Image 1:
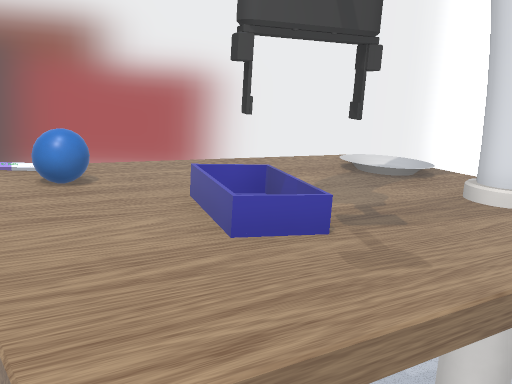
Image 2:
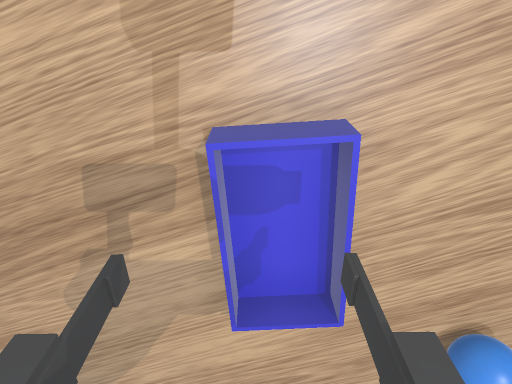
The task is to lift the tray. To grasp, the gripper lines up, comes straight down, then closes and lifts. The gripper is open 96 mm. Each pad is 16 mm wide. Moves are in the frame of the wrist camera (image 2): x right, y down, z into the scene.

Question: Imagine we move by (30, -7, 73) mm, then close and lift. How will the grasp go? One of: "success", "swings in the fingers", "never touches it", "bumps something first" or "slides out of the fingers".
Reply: success
